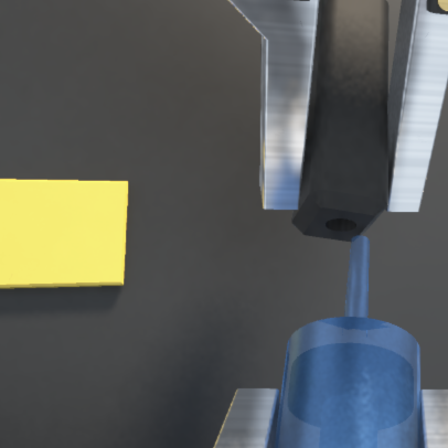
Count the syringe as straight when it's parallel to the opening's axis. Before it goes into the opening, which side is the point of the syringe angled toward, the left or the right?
It's angled toward the right.
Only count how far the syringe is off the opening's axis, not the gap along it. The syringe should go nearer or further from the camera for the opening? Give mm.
Nearer, 2.1 mm.
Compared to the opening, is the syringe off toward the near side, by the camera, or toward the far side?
Toward the far side, 2.1 mm.
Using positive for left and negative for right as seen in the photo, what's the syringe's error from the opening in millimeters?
-3.9 mm
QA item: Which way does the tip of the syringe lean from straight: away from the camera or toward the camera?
The tip leans 13.0° away from the camera.
